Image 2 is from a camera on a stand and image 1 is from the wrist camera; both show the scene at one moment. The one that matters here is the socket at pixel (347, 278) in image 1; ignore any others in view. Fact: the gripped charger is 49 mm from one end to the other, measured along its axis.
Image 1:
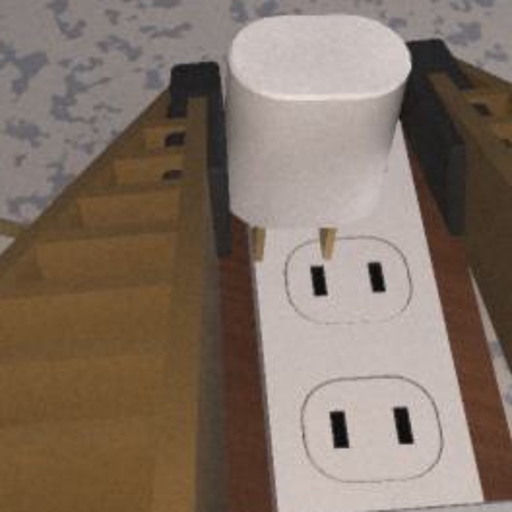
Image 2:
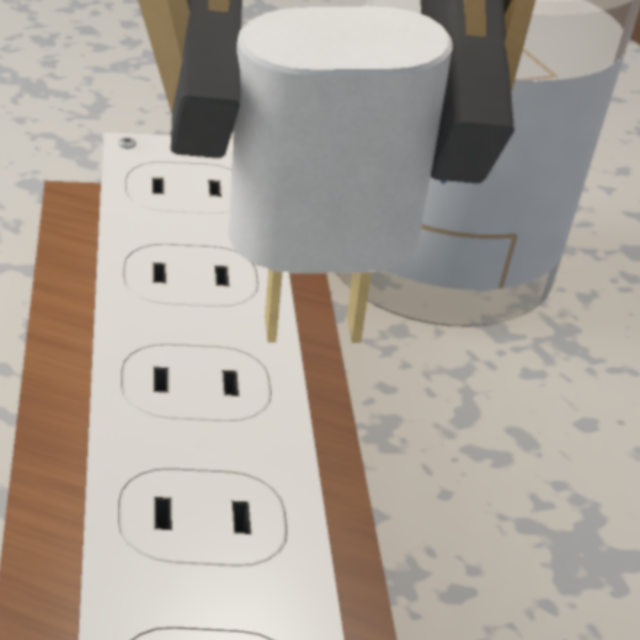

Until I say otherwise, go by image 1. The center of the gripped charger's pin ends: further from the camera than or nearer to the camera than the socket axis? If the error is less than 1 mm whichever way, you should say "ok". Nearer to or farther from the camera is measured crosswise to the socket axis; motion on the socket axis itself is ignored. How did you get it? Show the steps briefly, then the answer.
Image 1: tip at [290, 247], socket at [347, 278]
Image 2: tip at [311, 331], socket at [202, 515]
Let g be the gap along the axis, d the offset away from image 1's camera, and s the offset to the right in image 1
s ≈ -12.0 mm
In image 1 it looks 4.1 mm out along the axis: 0.53 g + 0.85 d + 0.05 s = 4.1
In image 2 it looks 30.2 mm out along the axis: 0.72 g - 0.7 d + 0.06 s = 30.2
Solving: g = 30.1 mm, d = -13.2 mm
Answer: nearer

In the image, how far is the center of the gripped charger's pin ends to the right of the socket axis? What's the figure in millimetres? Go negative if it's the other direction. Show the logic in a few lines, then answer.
Tip at [290, 247], socket at [347, 278]
Gap along the axis ≈ 30.2 mm
Pushed straight in, it lands at [286, 325]
Its miss has a component of 56.0 px to the left
Scale that way ≈ 4.66 px/mm
Offset = 56.0 / 4.66 = 12.0 mm
Answer: -12.0

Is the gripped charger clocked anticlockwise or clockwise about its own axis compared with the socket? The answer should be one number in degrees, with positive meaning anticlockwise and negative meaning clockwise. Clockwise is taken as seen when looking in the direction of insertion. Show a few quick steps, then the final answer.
Across its tip, its midline runs from [253, 249] to [328, 246]
Matched to the socket, that would run from [253, 249] to [328, 246]
So it's rolled about 0°
Answer: 0

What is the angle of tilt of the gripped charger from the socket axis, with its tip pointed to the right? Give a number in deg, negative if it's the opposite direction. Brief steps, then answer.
Tip at [290, 247]
30 mm back along its center line: [306, 140]
If it were straight, that would be at [296, 147]
The difference has a component of 9.1 px to the right
At about 6.15 px/mm, that's 9.1 / 6.15 = 1.5 mm
Its rear end leans asin(1.5 / 30) = 3° that way, so its tip points to the left
Answer: -3

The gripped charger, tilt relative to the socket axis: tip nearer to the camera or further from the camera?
nearer

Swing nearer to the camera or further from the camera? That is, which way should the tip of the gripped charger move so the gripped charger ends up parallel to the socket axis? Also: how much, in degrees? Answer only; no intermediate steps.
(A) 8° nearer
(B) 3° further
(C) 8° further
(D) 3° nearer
B
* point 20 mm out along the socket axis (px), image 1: [355, 227]
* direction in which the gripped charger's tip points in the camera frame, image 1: [-0.02, 0.63, 0.78]
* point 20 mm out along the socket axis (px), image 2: [214, 421]
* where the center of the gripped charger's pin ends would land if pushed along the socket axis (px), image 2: [286, 475]

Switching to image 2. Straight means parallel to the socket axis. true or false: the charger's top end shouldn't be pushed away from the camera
false
